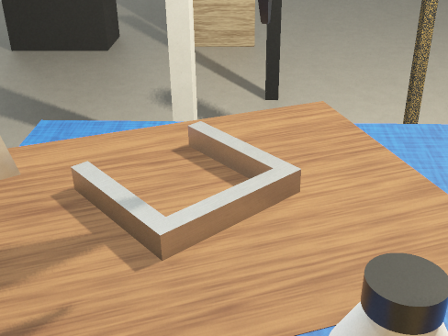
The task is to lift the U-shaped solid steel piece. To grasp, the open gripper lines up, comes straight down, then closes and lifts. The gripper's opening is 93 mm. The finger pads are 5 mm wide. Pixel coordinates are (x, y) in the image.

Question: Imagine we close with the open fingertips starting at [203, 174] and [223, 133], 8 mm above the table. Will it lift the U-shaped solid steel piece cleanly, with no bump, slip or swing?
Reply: No.
